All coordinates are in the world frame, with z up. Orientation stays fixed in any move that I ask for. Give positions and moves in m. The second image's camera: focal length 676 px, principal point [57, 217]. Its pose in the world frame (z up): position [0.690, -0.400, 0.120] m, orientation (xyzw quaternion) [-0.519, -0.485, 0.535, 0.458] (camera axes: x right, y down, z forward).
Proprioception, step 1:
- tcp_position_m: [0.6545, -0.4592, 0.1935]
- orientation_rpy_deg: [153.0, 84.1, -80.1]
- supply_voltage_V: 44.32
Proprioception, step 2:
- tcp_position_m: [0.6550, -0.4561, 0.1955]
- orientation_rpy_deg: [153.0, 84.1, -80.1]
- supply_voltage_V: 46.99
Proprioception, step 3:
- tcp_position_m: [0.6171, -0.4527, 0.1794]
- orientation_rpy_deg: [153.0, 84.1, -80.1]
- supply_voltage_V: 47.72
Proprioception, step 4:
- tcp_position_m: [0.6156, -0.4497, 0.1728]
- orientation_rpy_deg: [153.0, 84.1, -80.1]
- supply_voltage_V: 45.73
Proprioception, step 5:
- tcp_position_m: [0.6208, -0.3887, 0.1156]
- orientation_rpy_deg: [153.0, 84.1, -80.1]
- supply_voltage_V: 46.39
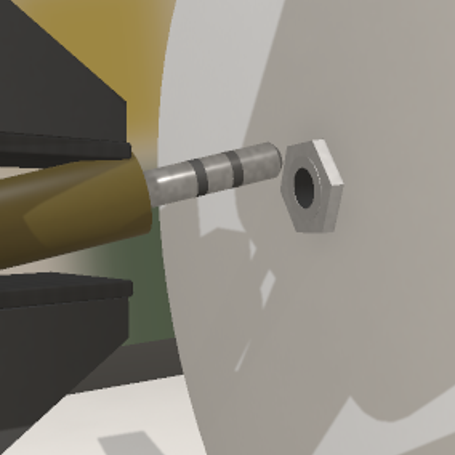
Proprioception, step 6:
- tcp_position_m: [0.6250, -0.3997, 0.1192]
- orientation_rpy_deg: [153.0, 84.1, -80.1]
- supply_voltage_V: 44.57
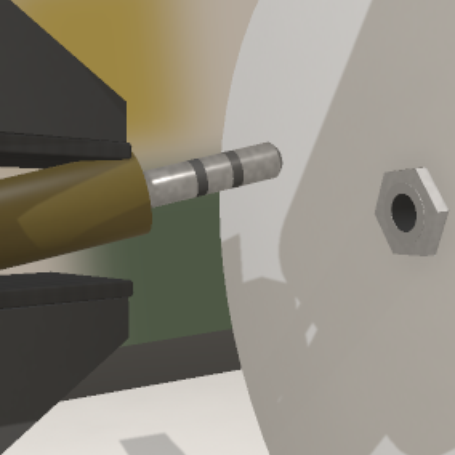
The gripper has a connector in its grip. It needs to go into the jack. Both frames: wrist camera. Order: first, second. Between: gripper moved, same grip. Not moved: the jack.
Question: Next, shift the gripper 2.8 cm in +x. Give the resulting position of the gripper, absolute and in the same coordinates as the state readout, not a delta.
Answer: [0.6530, -0.3997, 0.1192]
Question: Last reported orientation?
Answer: [153.0, 84.1, -80.1]
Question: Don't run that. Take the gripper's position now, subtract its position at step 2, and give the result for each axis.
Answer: [-0.0300, 0.0564, -0.0763]
